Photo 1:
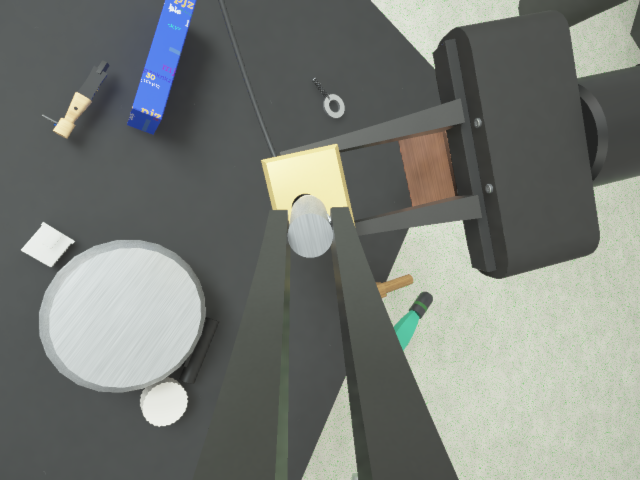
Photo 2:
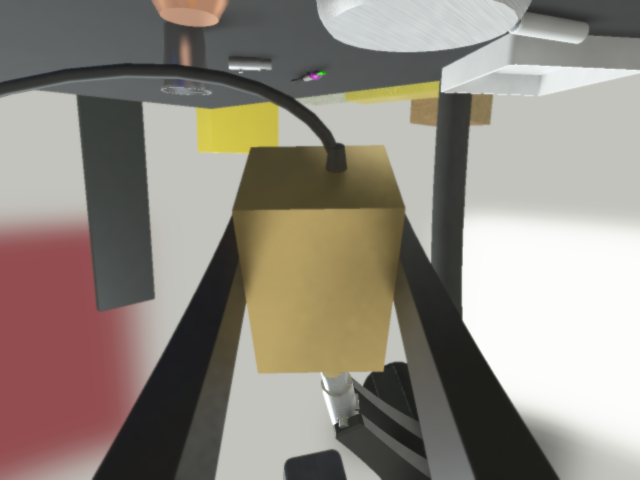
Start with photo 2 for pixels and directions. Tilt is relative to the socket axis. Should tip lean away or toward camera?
away
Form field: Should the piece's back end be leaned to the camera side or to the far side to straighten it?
The back end should be leaned 6° to the camera side.
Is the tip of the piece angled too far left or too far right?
Too far left
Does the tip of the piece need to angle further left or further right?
Further right
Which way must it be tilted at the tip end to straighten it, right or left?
right
